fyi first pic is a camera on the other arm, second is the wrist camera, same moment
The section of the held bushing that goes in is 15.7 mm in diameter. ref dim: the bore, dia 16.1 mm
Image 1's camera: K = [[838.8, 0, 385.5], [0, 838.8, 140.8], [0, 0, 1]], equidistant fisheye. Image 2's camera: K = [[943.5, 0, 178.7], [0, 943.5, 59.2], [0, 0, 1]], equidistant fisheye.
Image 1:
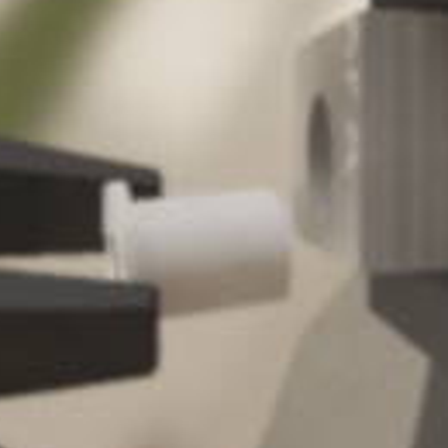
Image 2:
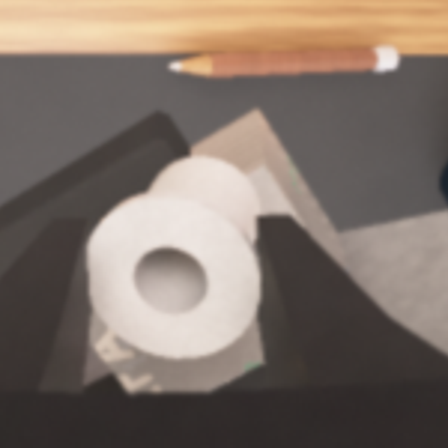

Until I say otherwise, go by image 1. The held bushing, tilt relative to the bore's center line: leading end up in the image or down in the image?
up
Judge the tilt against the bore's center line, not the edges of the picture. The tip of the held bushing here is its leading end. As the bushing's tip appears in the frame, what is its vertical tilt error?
Tip tilted up
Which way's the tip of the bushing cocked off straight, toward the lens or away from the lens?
Away
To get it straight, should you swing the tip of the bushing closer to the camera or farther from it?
closer
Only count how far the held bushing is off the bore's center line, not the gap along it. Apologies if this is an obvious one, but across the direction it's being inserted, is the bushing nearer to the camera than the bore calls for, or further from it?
further
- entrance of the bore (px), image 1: (318, 155)
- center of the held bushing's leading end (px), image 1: (273, 246)
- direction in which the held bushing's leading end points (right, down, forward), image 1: [0.91, -0.08, 0.42]
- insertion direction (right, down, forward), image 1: [0.96, 0.00, 0.29]
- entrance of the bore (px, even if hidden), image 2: (203, 290)
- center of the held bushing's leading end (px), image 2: (203, 210)
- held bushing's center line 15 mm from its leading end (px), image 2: (182, 256)
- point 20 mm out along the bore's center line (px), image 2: (200, 360)
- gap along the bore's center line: 4.6 mm
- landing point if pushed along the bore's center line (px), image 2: (204, 197)
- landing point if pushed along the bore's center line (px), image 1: (306, 245)
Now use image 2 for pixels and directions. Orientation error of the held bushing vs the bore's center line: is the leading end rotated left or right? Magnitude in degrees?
right, 9 degrees
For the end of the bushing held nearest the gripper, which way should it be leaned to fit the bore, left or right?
right
